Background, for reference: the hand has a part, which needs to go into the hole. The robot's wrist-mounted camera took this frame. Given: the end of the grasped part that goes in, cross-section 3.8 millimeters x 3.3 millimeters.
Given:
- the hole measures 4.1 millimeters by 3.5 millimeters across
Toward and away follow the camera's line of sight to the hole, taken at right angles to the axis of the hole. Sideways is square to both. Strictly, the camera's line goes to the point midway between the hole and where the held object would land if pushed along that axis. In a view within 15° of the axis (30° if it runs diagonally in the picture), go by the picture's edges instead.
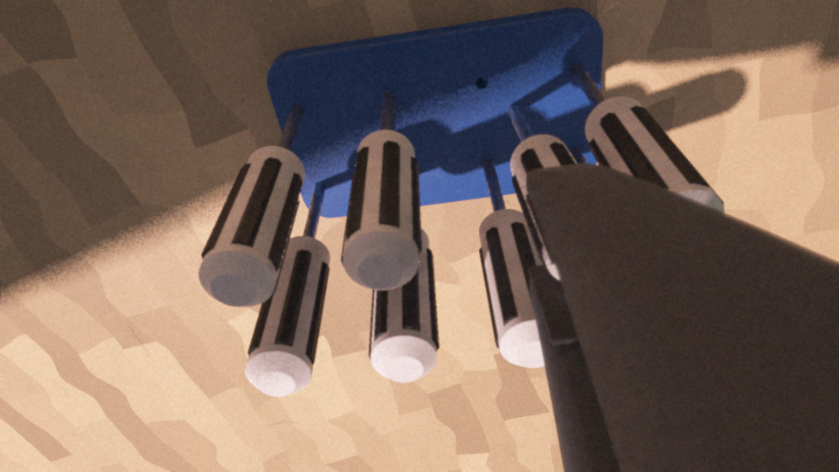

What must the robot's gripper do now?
Tilt the part's back end 6 degrees further from the camera, pivoting on its leading end. Shift the part 6.2 mm to the left and 11.7 mm nearer to the camera. Then slide it straight in.
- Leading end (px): (513,109)
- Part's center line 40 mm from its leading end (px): (538,159)
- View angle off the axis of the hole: 22 degrees
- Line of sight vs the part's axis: 20 degrees
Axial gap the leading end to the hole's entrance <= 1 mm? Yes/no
Yes
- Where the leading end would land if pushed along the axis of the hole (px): (513,109)
